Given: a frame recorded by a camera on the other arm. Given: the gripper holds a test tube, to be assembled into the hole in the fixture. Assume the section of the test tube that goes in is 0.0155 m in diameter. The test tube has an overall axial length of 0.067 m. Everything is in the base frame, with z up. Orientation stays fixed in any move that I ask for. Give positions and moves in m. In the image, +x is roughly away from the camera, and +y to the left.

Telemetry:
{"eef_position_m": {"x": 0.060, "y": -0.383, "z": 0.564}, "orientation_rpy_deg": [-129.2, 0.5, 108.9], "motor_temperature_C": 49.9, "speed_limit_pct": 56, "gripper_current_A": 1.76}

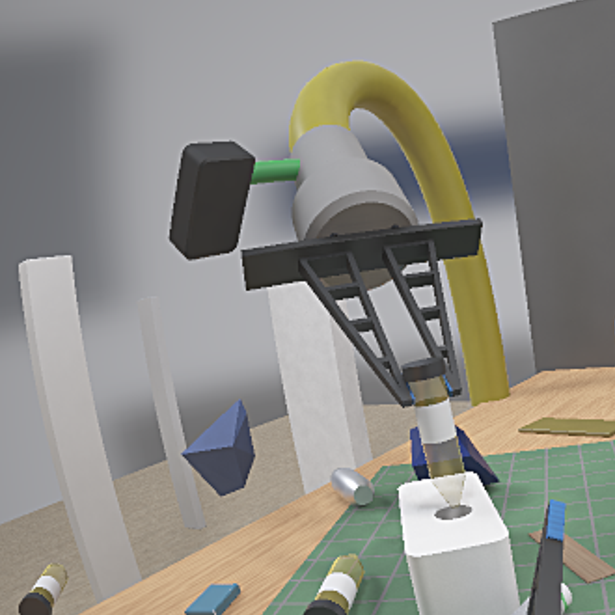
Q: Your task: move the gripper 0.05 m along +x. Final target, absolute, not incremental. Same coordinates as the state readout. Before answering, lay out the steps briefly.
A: Now at {"x": 0.060, "y": -0.383, "z": 0.564}
Move by {"x": 0.050, "y": 0.000, "z": 0.000}
x: 0.060 + 0.050 = 0.110
y: -0.383 + 0.000 = -0.383
z: 0.564 + 0.000 = 0.564
Answer: {"x": 0.110, "y": -0.383, "z": 0.564}
